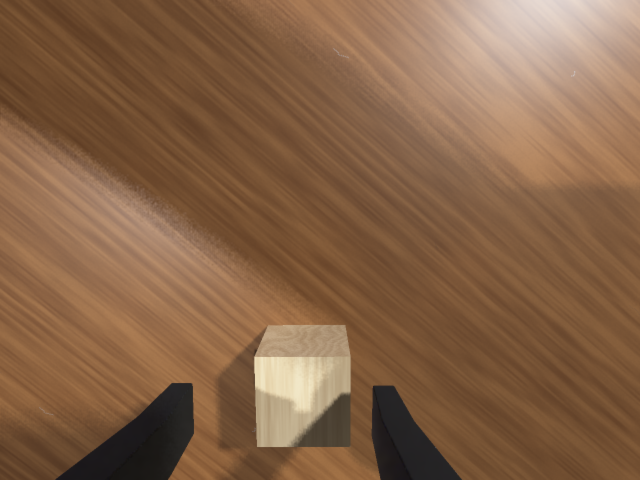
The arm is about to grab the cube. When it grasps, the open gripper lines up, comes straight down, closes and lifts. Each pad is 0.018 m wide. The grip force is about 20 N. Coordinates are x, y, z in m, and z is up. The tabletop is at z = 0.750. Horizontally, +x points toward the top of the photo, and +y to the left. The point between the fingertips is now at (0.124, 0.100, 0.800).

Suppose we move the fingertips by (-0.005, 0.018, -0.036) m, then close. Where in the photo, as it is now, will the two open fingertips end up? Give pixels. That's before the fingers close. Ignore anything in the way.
(181, 373) and (319, 375)

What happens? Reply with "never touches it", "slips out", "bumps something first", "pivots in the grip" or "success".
bumps something first

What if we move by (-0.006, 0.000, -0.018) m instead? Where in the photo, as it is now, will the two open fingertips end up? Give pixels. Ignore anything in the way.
(209, 398) and (366, 400)

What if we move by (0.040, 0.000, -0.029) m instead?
(214, 272) and (364, 273)

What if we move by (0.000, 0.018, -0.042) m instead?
(184, 356) and (318, 357)

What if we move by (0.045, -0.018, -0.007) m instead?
(250, 269) and (426, 271)

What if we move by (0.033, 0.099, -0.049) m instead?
(6, 279) and (137, 280)

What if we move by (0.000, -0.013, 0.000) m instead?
(234, 409) and (413, 411)

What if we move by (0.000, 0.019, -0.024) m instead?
(166, 375) and (316, 377)
